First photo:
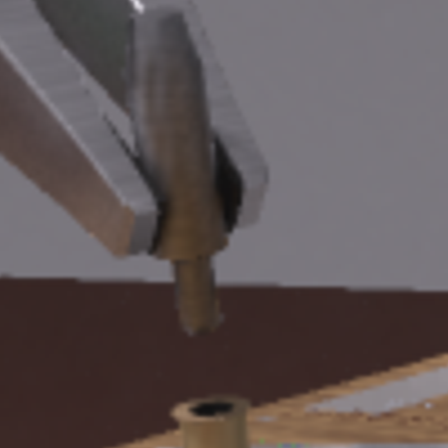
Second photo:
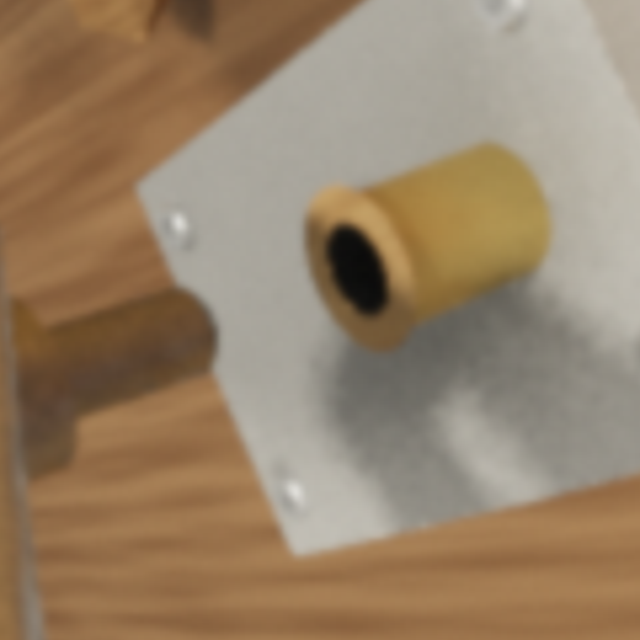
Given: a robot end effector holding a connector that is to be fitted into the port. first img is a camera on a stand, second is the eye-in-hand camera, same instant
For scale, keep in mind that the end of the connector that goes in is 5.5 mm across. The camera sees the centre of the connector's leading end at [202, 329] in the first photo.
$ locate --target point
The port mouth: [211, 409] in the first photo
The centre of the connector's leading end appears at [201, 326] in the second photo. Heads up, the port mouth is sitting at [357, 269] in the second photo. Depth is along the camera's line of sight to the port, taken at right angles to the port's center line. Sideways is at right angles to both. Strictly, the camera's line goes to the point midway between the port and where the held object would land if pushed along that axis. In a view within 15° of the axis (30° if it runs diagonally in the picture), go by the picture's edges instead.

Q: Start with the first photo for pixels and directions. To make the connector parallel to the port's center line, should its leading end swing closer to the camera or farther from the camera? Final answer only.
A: closer
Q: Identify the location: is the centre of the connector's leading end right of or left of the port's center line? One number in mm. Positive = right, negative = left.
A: 0.1
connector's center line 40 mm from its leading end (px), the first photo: [156, 22]
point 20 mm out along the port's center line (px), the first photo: [193, 263]
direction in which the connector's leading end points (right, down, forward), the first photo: [0.10, 0.86, 0.49]
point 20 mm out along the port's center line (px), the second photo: [70, 381]
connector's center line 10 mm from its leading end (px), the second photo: [47, 378]
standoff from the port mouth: 11.2 mm
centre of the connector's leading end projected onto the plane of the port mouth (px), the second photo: [354, 265]
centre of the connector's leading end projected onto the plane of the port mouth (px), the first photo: [212, 410]
